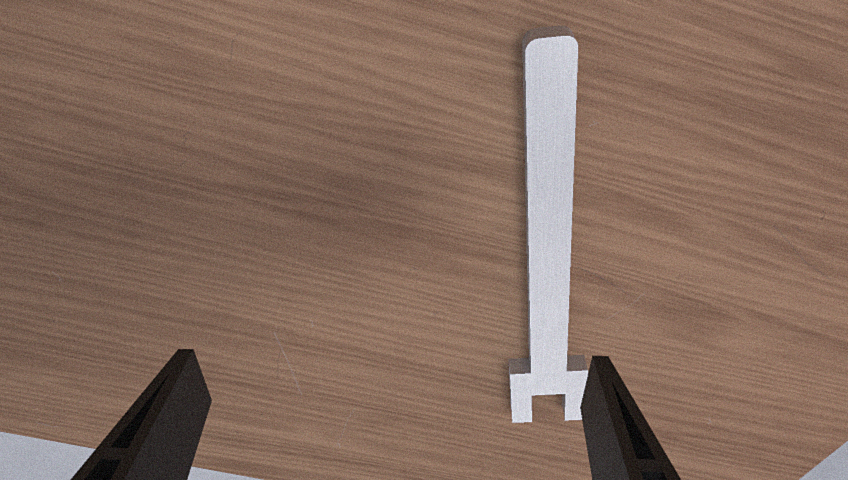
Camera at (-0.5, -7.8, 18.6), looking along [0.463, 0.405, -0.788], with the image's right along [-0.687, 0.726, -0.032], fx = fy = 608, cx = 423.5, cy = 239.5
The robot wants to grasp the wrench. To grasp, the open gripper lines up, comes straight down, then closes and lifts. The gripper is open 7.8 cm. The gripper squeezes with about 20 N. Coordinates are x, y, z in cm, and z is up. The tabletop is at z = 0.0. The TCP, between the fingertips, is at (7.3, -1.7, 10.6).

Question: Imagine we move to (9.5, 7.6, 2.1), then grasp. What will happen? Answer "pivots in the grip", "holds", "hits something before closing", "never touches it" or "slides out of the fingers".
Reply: never touches it

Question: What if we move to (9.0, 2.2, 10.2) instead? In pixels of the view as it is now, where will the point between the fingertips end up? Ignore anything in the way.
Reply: (464, 472)
